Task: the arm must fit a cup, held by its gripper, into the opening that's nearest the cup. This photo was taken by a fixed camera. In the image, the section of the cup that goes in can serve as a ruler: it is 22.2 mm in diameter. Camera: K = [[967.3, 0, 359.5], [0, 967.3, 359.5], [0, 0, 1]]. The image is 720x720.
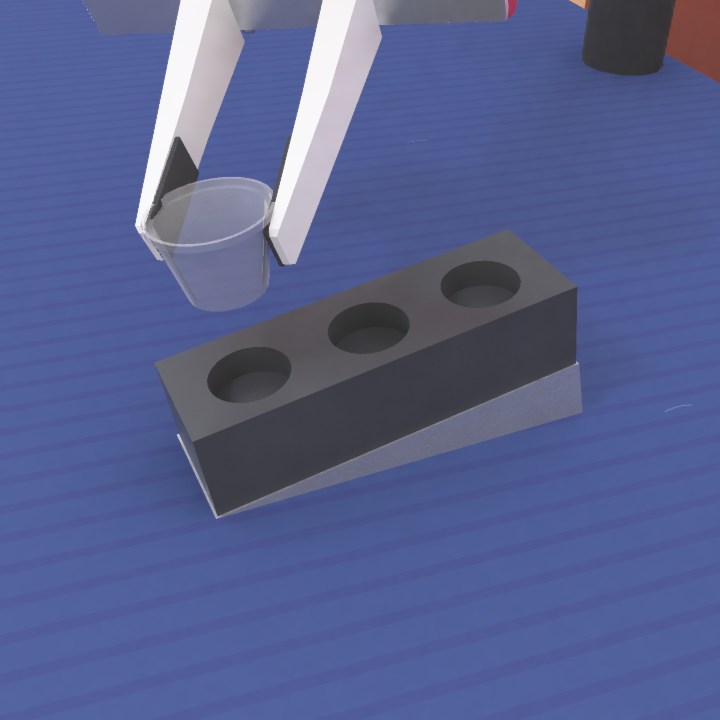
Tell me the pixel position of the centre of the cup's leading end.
[228, 287]
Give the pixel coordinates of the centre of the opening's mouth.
[249, 374]
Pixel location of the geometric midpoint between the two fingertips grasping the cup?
[214, 248]
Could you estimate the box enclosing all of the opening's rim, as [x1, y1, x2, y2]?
[207, 346, 291, 403]
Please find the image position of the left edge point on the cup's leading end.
[188, 297]
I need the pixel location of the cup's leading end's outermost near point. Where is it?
[234, 309]
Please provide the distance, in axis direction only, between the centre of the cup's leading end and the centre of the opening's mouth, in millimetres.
28 mm
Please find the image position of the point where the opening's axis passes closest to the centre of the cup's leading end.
[227, 294]
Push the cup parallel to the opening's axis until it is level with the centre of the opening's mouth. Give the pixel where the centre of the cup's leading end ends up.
[249, 367]
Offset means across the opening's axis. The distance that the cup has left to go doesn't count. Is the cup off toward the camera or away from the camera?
away from the camera
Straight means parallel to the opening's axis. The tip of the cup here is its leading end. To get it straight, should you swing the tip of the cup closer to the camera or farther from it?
farther
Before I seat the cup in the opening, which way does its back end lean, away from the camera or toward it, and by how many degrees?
Away from the camera, by 2 degrees.
